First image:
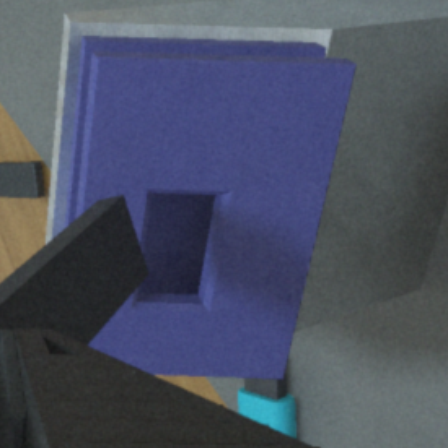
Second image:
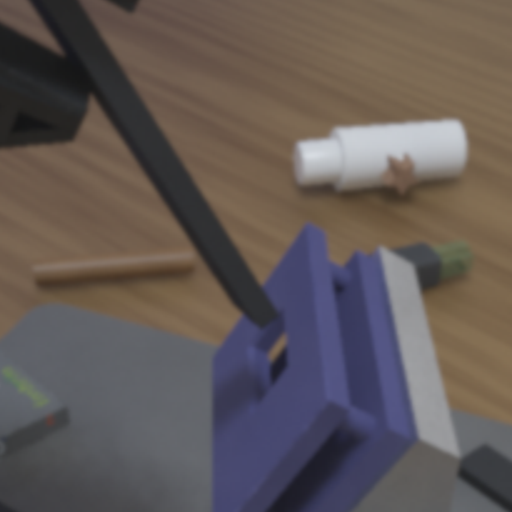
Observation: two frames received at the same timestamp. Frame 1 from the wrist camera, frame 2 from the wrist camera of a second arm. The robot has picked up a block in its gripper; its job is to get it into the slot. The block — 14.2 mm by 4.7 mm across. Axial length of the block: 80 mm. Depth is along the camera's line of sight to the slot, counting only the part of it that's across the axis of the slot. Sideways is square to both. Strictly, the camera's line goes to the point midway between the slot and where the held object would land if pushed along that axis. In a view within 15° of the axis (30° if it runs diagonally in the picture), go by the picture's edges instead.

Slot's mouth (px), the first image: (179, 252)
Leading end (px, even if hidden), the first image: (125, 235)
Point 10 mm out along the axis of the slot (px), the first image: (193, 277)
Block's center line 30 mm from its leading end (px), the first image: (49, 311)
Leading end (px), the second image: (257, 311)
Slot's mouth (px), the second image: (266, 355)
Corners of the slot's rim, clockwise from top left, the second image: (279, 303), (284, 366), (252, 408), (250, 344)
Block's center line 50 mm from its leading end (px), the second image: (107, 83)
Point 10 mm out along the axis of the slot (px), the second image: (225, 335)
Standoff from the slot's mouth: 10 mm
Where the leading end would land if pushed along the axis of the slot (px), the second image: (300, 333)
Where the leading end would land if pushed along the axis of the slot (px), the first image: (115, 212)
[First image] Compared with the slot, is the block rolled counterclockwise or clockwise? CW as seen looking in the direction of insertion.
Counterclockwise
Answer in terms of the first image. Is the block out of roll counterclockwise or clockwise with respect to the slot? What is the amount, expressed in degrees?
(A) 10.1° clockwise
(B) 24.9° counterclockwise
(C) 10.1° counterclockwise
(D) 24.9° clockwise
B
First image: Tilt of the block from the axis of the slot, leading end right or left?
Right
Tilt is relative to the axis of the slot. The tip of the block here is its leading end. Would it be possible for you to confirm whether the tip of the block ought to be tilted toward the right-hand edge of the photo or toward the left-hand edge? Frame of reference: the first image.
It ought to be tilted toward the left-hand edge.
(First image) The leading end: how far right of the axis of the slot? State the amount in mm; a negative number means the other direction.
-7
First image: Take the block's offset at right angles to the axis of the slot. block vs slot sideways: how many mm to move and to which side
7 mm, right
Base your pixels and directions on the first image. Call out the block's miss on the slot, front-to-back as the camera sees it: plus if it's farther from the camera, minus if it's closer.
-13 mm
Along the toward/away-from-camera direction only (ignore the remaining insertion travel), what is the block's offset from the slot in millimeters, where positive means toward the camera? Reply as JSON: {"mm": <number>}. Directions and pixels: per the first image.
{"mm": 13}
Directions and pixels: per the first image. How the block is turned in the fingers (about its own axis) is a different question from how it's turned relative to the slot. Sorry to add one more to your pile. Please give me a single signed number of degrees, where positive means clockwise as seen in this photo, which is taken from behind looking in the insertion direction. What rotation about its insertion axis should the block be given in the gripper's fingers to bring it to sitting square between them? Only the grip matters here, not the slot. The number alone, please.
25.2
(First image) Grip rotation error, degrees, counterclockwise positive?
+25.2°
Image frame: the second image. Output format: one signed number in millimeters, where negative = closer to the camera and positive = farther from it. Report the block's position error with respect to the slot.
-13
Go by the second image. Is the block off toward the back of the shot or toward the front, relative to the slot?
Toward the front
